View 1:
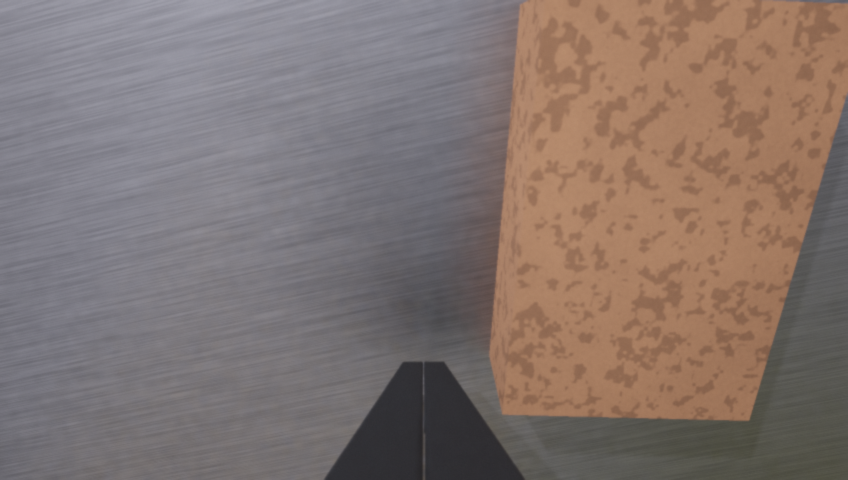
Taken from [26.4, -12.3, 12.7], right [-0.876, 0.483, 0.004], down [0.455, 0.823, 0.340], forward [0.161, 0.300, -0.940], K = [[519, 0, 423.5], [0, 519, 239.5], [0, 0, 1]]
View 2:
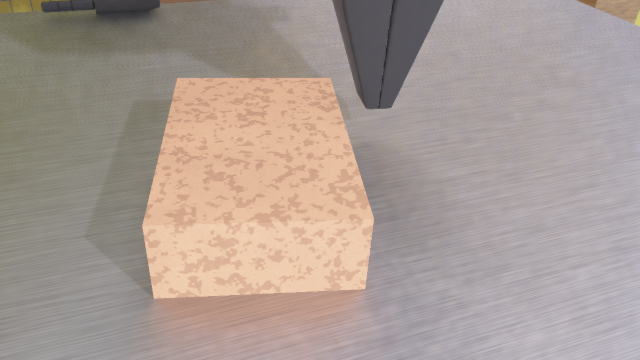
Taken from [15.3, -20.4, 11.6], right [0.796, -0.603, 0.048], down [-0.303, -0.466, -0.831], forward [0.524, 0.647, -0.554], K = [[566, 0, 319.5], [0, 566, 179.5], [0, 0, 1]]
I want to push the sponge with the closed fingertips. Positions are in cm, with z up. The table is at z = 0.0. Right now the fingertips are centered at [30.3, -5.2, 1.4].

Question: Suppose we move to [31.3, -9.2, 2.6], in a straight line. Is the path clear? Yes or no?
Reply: Yes
